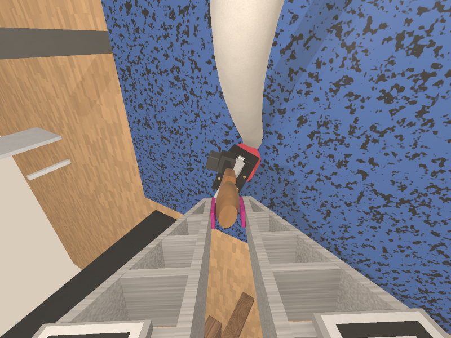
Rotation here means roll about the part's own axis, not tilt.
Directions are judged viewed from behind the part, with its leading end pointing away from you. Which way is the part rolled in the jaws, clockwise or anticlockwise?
clockwise
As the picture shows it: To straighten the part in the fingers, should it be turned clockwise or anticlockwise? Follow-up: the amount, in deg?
anticlockwise, 20°
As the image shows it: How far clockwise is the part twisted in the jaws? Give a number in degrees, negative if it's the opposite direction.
+20
